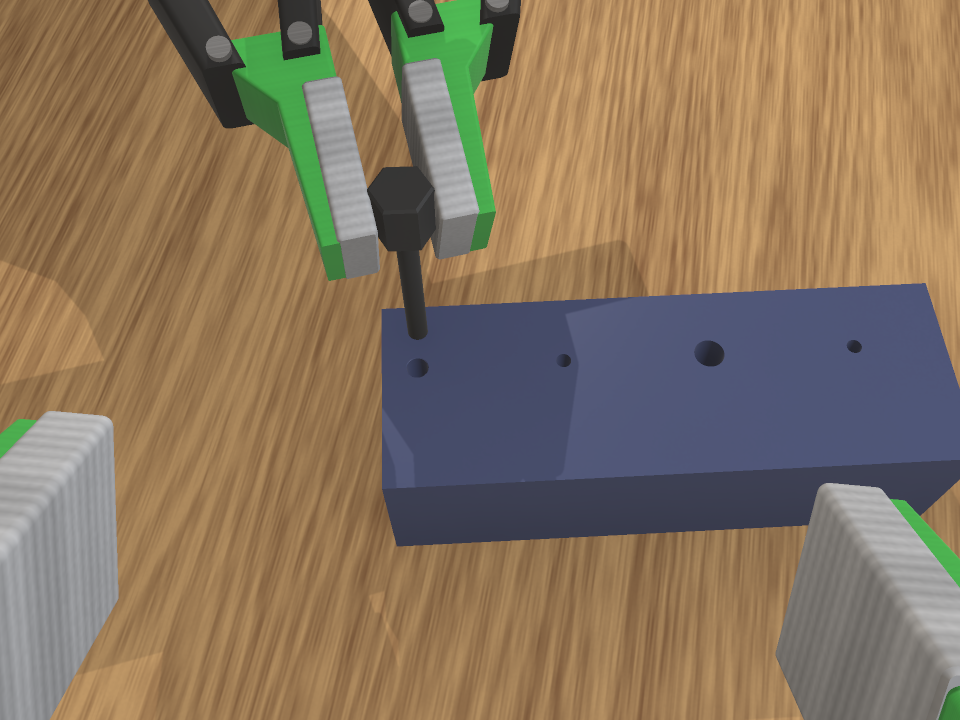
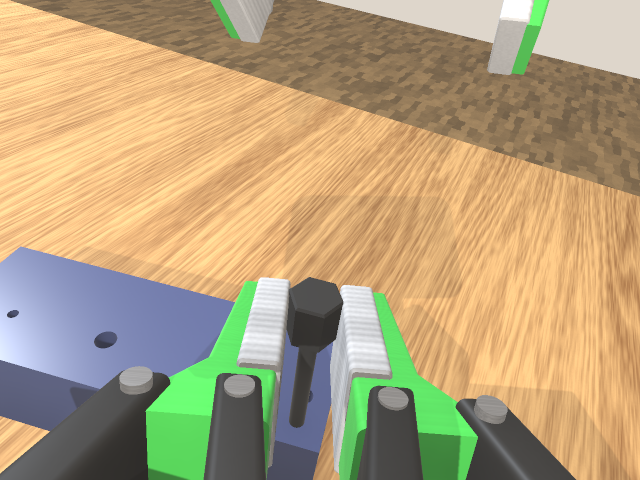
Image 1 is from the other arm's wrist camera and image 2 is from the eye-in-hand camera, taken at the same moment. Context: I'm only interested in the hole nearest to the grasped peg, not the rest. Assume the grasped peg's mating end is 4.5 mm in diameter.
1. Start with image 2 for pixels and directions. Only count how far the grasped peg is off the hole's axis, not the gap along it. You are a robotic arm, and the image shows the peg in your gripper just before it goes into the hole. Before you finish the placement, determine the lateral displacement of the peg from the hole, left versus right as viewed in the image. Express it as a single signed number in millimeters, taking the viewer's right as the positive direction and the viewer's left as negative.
-1 mm

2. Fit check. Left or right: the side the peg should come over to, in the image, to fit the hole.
Right

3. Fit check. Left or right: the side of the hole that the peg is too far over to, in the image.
Left

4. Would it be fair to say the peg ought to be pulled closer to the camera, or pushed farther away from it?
pushed
